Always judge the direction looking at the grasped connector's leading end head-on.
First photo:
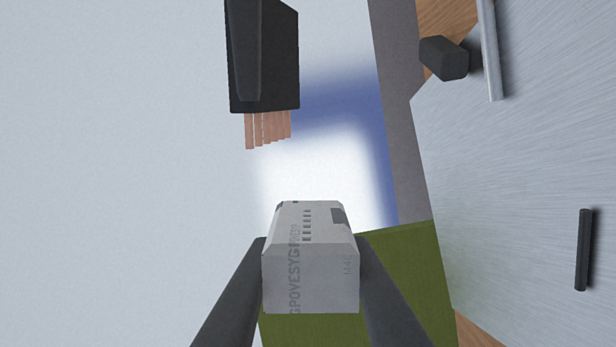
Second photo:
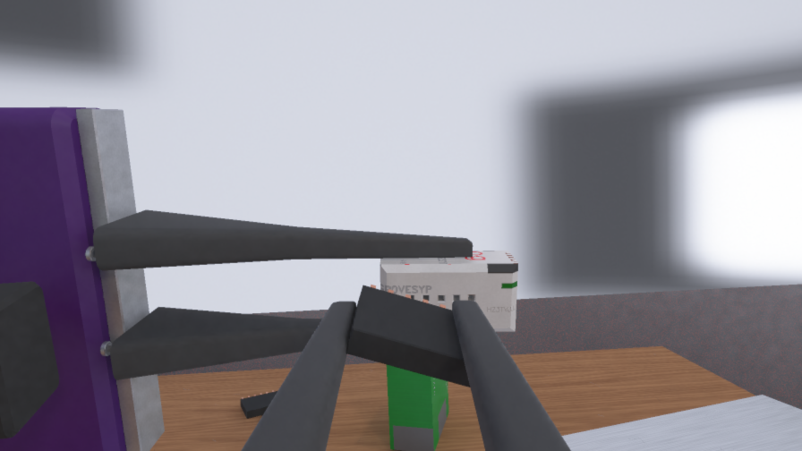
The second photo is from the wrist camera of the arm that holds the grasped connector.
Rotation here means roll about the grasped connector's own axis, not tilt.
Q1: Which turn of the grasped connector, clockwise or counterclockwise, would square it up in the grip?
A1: Clockwise
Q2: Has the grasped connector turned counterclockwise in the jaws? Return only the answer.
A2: Yes
